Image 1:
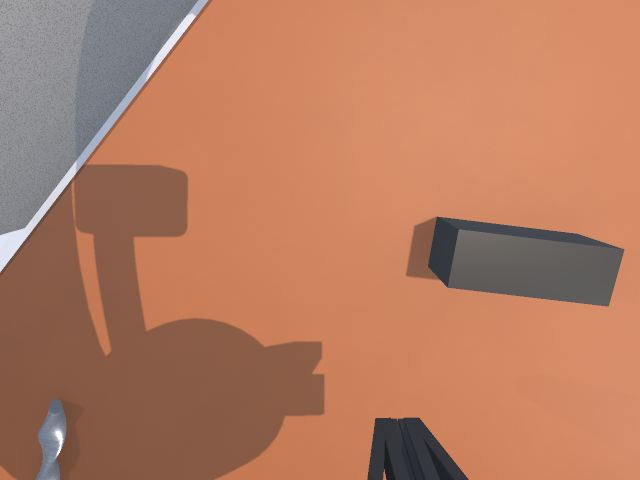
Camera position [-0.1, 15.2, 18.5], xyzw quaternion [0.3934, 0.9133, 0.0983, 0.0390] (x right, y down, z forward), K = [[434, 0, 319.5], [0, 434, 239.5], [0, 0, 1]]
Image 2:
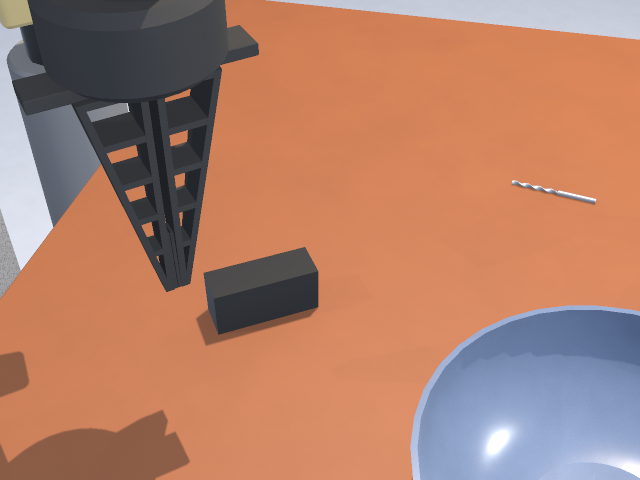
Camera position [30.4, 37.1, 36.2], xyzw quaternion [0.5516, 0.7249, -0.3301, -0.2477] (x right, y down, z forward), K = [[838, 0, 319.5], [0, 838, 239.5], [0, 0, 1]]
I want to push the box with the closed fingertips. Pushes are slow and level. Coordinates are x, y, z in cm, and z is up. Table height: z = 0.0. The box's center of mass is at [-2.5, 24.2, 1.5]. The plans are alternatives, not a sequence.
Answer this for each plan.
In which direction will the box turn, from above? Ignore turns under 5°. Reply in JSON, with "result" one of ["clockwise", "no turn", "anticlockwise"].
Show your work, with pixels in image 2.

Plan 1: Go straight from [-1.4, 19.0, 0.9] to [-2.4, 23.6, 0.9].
Center of mass: [262, 290]
Path: [175, 293] to [252, 296]
The line of the push goes through the center of mass.
The fingertip meets that side 41° from head-on, so it slides along it, and the force ends up right of the center of mass.
That turns it counterclockwise.
Answer: {"result": "anticlockwise"}

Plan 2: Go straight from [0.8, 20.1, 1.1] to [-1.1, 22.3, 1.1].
Center of mass: [262, 290]
Path: [177, 320] to [224, 304]
Looking along the push, its line passes 0.3 cm left of the center of mass.
That leaves almost no lever to turn it.
Answer: {"result": "no turn"}

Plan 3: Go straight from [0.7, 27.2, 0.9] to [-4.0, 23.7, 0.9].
Center of mass: [262, 290]
Path: [295, 345] to [263, 278]
Looking along the push, its line passes 0.5 cm right of the center of mass.
Pushing on the right turns it counterclockwise.
Answer: {"result": "anticlockwise"}
